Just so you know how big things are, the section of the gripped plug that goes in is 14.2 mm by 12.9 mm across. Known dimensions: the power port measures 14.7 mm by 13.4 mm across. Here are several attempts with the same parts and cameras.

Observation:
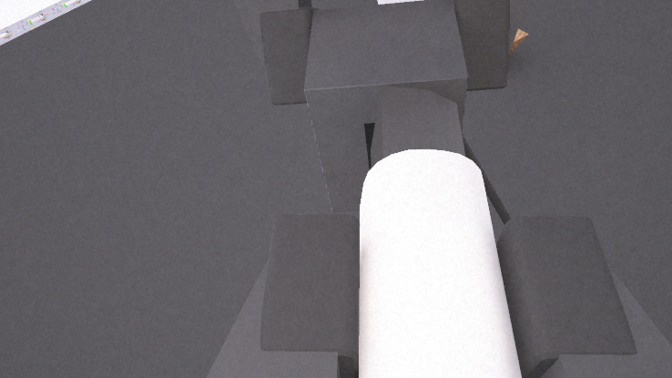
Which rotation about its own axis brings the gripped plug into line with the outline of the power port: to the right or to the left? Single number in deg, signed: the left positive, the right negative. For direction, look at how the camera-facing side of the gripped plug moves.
11

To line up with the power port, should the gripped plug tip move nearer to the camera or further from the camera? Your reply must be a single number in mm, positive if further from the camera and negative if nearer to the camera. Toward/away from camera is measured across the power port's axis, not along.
9.0

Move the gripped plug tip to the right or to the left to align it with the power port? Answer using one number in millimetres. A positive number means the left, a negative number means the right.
2.3
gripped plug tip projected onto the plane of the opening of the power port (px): (411,112)

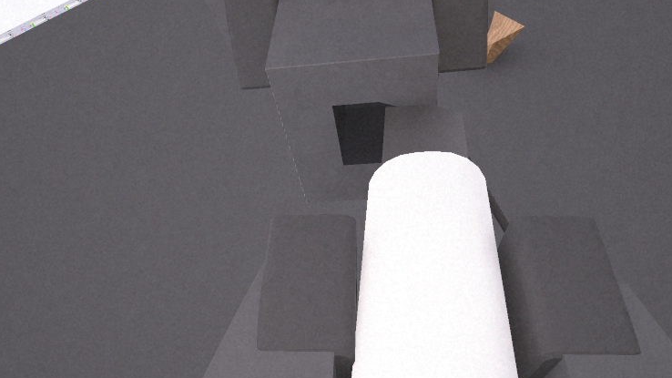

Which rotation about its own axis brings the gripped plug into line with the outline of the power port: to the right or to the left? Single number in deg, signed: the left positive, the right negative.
-1

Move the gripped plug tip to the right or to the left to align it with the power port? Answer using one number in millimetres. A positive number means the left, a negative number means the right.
9.0
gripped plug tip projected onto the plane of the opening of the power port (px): (423,133)
